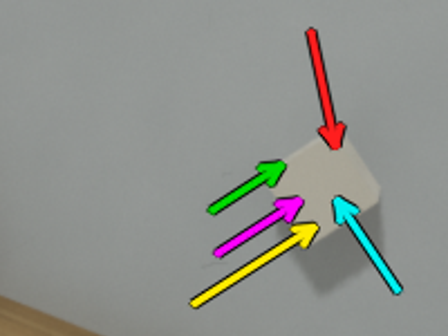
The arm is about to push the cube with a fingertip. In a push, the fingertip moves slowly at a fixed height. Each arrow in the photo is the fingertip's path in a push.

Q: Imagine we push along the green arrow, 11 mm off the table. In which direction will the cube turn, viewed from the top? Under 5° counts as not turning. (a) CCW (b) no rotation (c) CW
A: c

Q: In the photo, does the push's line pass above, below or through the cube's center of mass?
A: Above it

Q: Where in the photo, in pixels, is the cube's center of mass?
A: (324, 183)

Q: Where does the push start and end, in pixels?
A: From (212, 210) to (280, 165)
